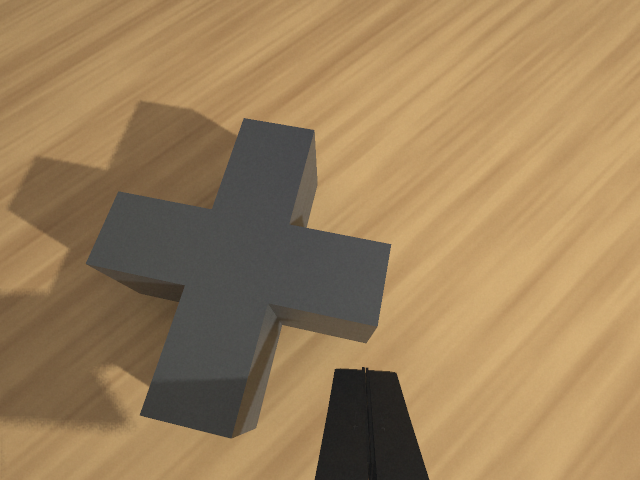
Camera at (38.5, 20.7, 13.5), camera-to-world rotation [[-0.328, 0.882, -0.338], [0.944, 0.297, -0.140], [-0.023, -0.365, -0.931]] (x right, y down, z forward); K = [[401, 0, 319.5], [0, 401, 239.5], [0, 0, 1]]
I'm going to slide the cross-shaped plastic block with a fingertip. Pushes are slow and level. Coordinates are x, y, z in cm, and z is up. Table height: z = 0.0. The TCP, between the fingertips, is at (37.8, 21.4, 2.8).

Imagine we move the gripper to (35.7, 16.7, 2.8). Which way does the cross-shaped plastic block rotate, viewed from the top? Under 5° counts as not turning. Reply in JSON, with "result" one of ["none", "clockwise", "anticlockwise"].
{"result": "none"}

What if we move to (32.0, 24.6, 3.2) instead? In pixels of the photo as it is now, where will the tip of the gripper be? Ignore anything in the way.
(537, 210)

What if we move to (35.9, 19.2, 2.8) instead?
(308, 283)

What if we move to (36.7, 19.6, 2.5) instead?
(313, 319)

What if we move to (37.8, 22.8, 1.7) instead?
(413, 401)

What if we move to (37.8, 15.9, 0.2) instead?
(199, 326)

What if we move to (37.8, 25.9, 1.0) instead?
(517, 440)

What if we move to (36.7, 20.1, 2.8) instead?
(332, 323)

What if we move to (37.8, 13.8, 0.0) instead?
(144, 306)
